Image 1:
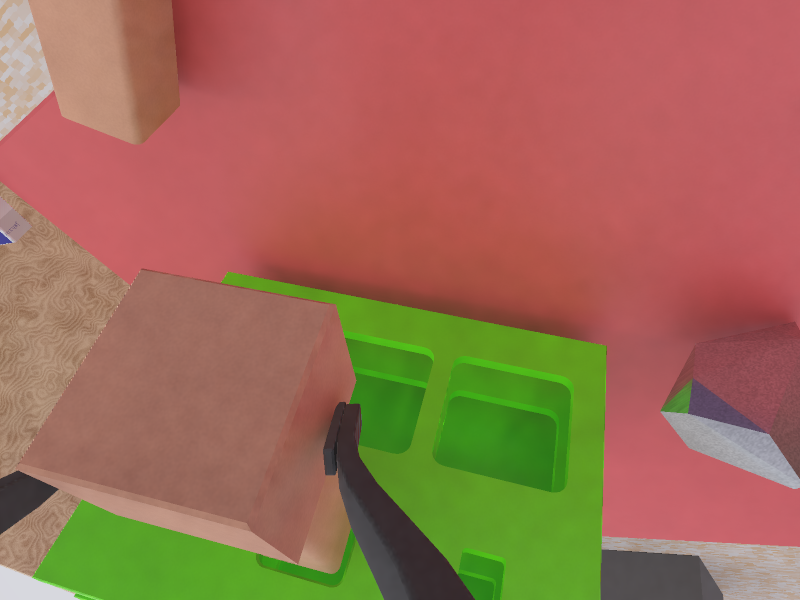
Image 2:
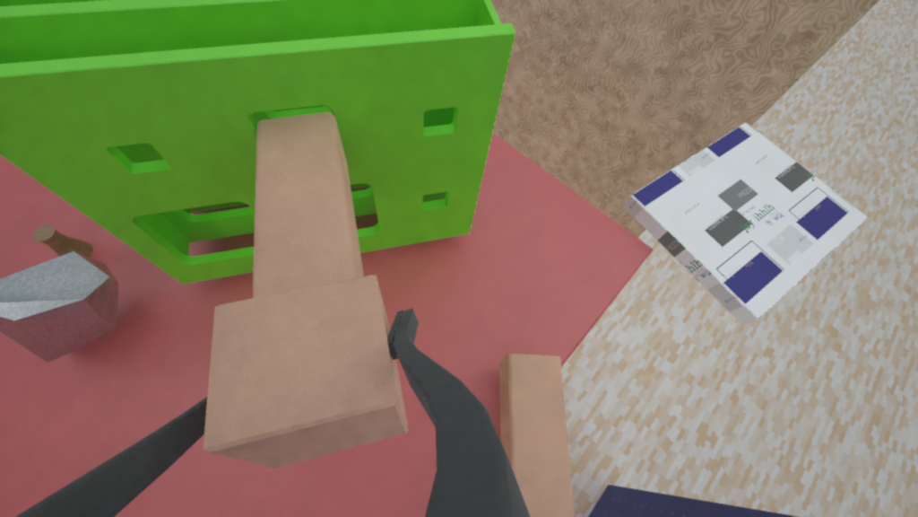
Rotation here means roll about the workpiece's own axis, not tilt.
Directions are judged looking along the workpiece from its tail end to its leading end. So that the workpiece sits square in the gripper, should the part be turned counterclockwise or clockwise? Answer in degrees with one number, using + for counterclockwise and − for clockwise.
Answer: +15.9
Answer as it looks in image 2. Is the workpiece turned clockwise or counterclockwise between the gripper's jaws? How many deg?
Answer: Clockwise, 15.9°
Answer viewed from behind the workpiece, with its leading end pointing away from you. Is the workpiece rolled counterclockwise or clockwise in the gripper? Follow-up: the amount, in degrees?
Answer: Clockwise, 15.9°
